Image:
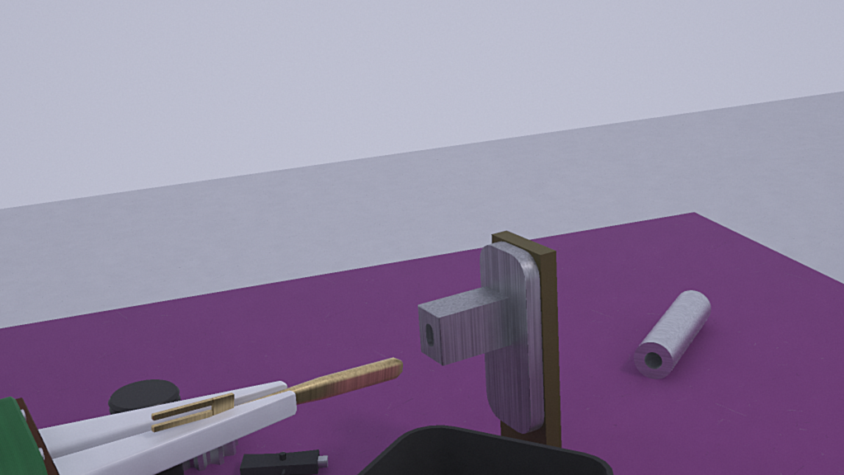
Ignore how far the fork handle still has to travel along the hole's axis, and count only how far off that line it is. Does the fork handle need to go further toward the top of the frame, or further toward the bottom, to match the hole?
Further toward the top

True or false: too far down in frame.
True

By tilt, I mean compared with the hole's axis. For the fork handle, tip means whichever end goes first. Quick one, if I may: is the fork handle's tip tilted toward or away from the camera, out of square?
Away
